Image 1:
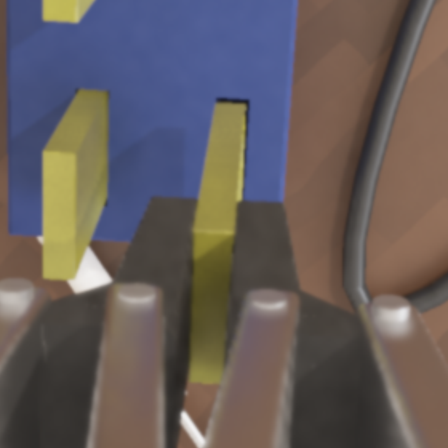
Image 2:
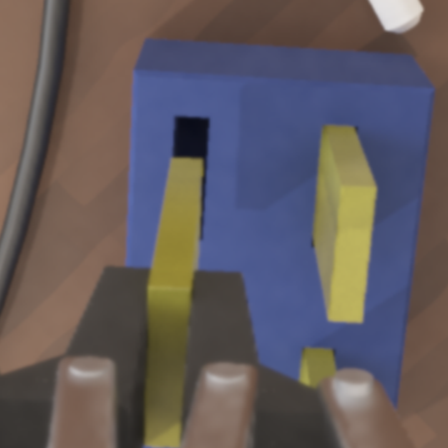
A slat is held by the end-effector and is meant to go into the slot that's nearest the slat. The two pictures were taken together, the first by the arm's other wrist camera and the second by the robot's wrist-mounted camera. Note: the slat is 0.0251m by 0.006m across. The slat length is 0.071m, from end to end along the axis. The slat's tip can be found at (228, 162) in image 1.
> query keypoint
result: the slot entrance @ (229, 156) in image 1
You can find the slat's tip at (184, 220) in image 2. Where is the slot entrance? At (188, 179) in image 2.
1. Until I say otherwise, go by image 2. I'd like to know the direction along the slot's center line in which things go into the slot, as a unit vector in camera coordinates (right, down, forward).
[0.02, -0.34, 0.94]
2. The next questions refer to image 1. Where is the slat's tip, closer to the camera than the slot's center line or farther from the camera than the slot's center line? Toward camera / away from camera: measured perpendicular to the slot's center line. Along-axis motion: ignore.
Closer
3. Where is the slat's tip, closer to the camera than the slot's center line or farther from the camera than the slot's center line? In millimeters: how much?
Closer, 3.9 mm
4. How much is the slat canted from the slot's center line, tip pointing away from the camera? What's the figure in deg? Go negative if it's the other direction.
0.0
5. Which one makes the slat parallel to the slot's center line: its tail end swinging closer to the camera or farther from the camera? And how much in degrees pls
0.0°
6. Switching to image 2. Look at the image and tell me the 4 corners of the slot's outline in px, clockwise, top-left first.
(174, 115), (210, 117), (202, 240), (168, 238)
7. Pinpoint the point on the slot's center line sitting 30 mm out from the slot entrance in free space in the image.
(183, 223)
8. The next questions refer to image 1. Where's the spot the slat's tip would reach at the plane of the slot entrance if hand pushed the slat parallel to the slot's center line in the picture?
(230, 139)
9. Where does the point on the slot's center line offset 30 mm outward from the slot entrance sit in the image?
(224, 204)
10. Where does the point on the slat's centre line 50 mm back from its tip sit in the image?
(217, 256)
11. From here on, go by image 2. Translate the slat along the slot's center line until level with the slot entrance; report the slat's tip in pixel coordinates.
(187, 197)
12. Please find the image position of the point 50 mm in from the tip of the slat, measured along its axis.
(173, 315)
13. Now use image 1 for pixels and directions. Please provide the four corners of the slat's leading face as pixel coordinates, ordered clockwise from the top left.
(215, 102), (245, 103), (240, 220), (211, 219)
